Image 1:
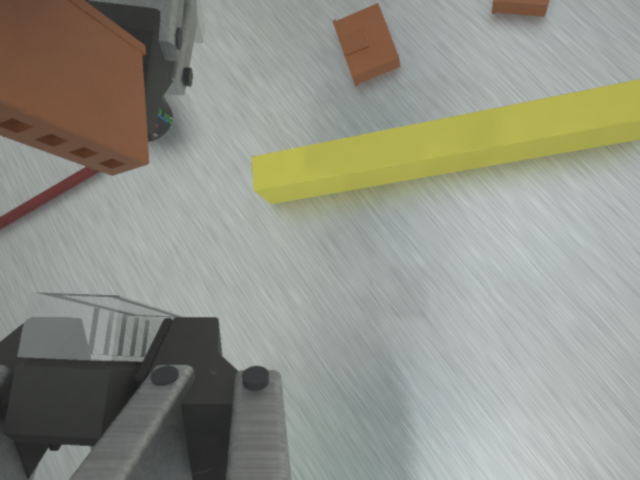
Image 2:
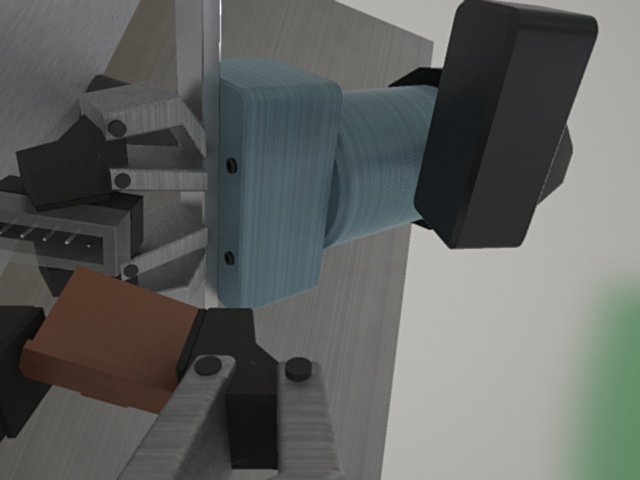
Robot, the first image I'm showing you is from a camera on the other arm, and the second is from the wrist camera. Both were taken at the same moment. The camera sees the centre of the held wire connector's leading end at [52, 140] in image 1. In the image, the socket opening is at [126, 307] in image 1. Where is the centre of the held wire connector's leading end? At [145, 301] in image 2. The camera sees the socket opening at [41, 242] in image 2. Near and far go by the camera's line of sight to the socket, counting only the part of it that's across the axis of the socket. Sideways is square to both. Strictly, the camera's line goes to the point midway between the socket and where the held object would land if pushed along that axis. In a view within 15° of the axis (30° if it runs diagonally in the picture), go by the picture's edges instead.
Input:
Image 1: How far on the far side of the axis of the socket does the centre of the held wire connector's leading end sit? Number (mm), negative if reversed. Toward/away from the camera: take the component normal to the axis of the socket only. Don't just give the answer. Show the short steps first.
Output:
Image 1: leading end at [52, 140], socket at [126, 307]
Image 2: leading end at [145, 301], socket at [41, 242]
Let g be the gap along the axis, d the offset away from image 1's camera, and s the offset to the right in image 1
s ≈ -15.8 mm
In image 1 it looks 23.9 mm out along the axis: 1.0 g - 0.09 d - 0.01 s = 23.9
In image 2 it looks -5.0 mm out along the axis: 0.64 g + 0.72 d - 0.26 s = -5.0
Solving: g = 20.9 mm, d = -31.3 mm
So: -31.3
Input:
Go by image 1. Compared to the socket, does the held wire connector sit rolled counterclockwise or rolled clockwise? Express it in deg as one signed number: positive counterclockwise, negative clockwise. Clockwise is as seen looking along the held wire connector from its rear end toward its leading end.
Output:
-19
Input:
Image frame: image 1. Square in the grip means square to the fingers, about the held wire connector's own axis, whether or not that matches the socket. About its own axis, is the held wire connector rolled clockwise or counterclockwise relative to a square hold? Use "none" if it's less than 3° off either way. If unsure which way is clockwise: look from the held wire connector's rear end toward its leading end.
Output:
Clockwise
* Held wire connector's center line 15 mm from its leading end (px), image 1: [49, 52]
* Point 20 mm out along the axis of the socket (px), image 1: [138, 215]
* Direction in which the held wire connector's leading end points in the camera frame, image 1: [0.14, 0.97, -0.22]
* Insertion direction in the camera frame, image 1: [-0.04, 0.97, -0.25]
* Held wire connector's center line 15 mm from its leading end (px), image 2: [125, 350]
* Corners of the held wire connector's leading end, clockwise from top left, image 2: [78, 264], [217, 313], [205, 334], [71, 288]
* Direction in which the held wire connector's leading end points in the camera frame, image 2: [0.01, -0.61, 0.79]
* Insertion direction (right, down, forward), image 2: [0.02, -0.46, 0.89]
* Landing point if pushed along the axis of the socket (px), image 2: [170, 258]
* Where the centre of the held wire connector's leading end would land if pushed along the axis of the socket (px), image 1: [25, 278]
